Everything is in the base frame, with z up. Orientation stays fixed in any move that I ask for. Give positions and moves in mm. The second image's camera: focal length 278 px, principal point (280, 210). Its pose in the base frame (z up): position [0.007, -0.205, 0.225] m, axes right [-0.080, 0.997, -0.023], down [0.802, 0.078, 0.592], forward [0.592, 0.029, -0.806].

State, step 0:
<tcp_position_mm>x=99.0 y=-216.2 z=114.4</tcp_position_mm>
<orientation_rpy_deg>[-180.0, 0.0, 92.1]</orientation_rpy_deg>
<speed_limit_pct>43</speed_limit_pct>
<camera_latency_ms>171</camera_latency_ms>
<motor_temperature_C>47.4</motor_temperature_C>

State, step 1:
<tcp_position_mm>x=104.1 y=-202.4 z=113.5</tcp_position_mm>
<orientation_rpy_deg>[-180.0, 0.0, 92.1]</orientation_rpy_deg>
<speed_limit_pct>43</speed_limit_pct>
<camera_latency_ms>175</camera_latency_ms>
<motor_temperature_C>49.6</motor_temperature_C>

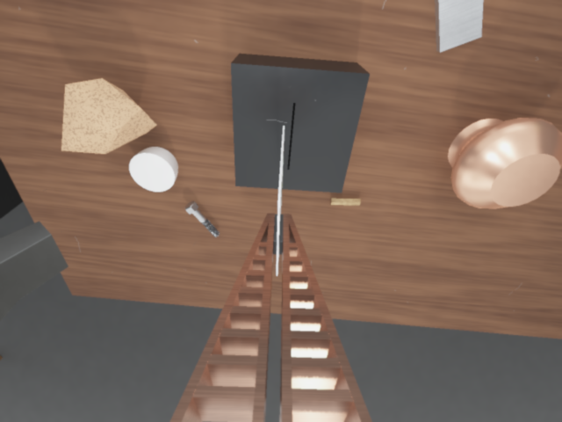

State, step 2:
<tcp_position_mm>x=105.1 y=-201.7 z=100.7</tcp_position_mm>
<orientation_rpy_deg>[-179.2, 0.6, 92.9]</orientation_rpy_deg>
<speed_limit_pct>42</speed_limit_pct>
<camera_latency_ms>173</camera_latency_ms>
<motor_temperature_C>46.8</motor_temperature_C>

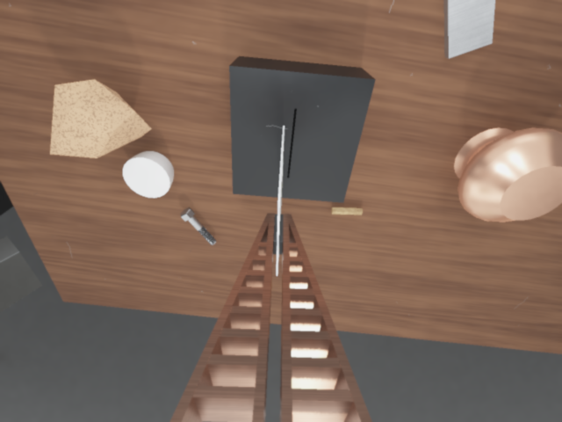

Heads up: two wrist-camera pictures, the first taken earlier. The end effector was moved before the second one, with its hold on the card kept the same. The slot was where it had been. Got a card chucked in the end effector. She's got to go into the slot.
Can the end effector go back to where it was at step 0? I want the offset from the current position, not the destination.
x=-6.1 y=-14.5 z=13.7
